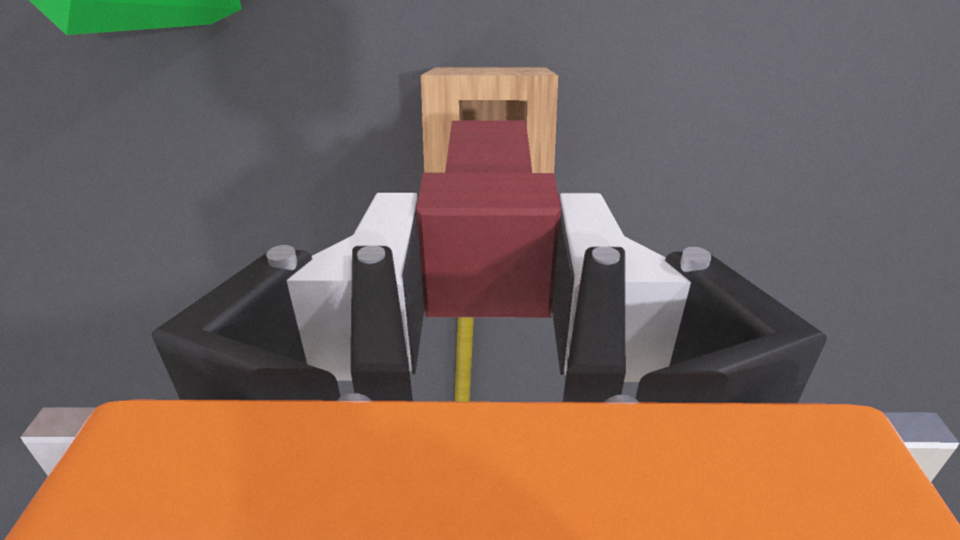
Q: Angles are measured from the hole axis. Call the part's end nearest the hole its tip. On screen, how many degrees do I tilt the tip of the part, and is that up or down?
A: 15°, down

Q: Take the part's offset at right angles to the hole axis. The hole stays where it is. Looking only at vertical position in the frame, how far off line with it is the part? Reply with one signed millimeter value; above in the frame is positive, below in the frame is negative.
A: -1 mm

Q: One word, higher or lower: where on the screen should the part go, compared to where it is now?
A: higher

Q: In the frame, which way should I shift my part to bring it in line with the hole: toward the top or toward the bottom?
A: top

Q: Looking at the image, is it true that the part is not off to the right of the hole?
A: Yes

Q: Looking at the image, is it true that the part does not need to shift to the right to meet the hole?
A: No
